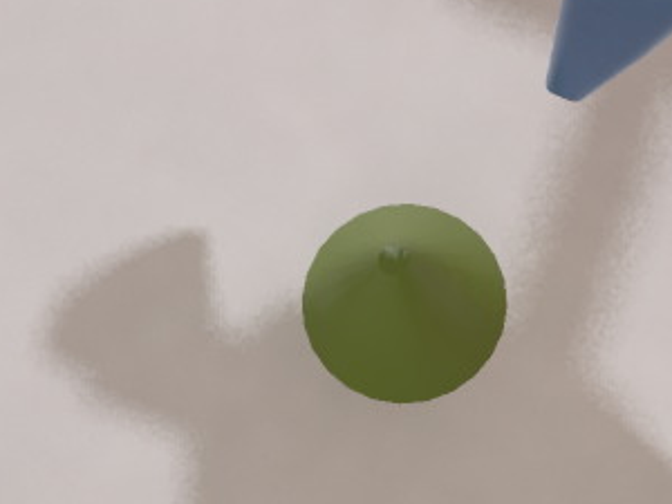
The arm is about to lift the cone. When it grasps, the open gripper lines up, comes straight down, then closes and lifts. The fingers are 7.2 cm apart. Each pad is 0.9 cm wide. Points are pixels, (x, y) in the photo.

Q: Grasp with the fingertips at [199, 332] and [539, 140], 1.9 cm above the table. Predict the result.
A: It slips out as the fingers close.
